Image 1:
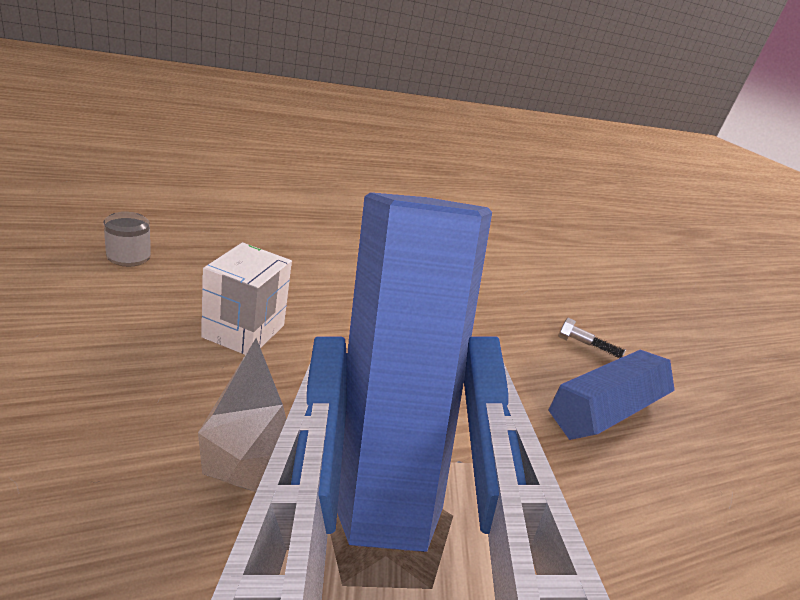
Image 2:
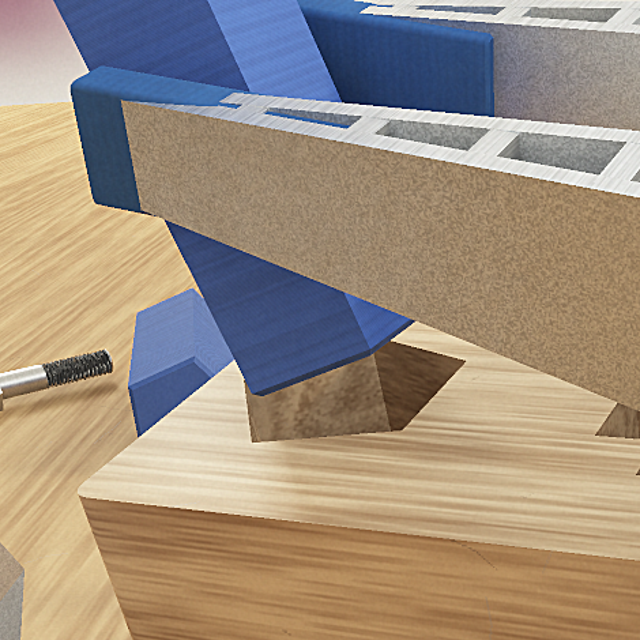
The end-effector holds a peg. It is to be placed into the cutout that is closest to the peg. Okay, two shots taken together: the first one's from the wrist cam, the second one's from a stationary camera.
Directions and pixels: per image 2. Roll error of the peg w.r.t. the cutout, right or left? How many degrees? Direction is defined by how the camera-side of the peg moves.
1° right
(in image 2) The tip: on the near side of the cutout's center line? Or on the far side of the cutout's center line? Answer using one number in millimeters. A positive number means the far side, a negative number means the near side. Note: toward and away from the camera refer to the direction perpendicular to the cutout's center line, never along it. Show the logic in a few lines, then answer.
Image 2: tip at (336, 353), cutout at (347, 387)
Image 1: tip at (387, 517), cutout at (388, 532)
Let g be the gap along the axis, d the offset away from image 2's camera, and s the offset to the right in image 2
s ≈ -0.3 mm
In image 2 it looks 5.2 mm out along the axis: 0.9 g + 0.43 d = 5.2
In image 1 it looks -0.6 mm across the axis (right is positive): 0.8 d + 0.6 s = -0.6
Solving: g = 6.0 mm, d = -0.5 mm
Answer: -0.5
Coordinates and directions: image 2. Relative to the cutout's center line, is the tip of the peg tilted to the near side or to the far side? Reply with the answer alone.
near side
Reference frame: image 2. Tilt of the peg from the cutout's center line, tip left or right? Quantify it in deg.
12° right
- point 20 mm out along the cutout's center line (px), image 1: (391, 480)
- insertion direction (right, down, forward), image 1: [-0.05, 0.85, 0.53]
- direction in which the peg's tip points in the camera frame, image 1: [-0.13, 0.96, 0.24]
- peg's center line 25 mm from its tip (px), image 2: (259, 190)
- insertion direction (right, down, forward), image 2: [0.11, 0.85, 0.52]
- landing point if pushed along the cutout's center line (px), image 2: (345, 389)
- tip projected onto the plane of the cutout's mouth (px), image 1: (386, 532)
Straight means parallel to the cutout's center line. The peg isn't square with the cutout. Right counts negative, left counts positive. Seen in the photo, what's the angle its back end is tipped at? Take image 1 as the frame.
-4°
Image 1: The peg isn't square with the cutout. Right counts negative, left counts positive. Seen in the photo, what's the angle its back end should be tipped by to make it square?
4°
